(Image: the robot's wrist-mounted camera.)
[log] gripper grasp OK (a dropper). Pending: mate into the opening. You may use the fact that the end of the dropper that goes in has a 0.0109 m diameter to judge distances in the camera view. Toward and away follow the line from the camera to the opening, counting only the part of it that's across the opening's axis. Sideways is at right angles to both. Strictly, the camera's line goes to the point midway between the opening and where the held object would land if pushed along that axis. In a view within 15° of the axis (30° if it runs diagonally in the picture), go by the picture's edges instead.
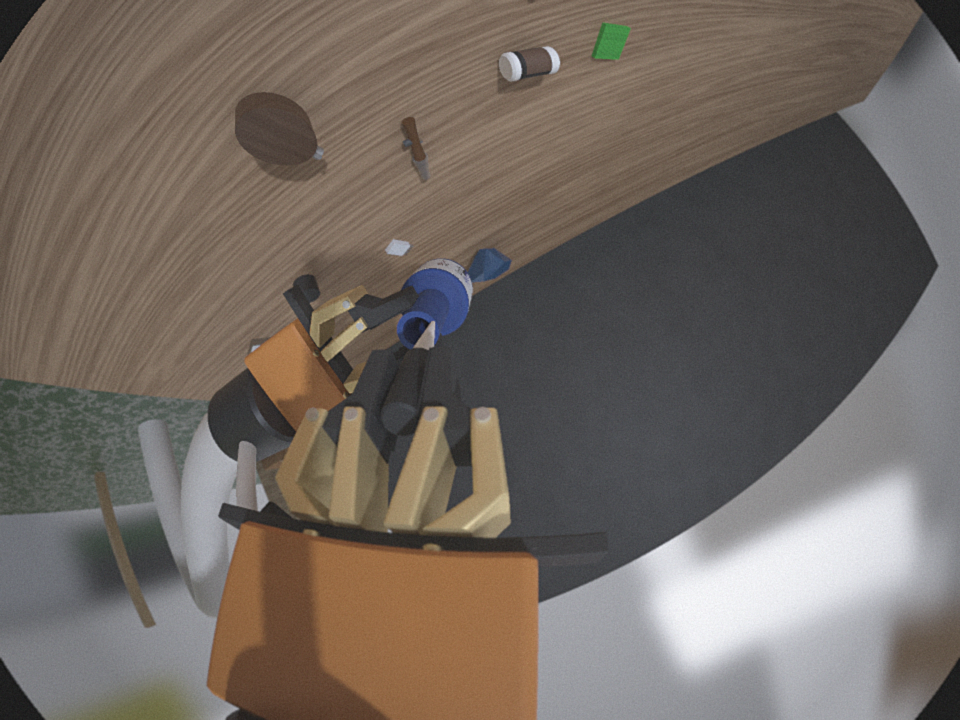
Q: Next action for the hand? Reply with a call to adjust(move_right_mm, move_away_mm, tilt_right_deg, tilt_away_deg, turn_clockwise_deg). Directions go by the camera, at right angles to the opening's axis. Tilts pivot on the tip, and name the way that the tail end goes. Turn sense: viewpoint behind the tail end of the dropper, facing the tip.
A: adjust(-5.3, 9.3, -2, 1, 0)

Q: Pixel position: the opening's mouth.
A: (417, 331)

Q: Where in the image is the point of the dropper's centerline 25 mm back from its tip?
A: (426, 341)

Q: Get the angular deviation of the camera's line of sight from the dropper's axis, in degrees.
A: 22.0

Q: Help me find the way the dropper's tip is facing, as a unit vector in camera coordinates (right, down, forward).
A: [0.00, -0.45, 0.89]

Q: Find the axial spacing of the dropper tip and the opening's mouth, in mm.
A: 1

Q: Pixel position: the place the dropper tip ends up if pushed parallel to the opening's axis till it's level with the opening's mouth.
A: (433, 322)

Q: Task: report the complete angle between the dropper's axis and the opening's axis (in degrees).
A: 2.5
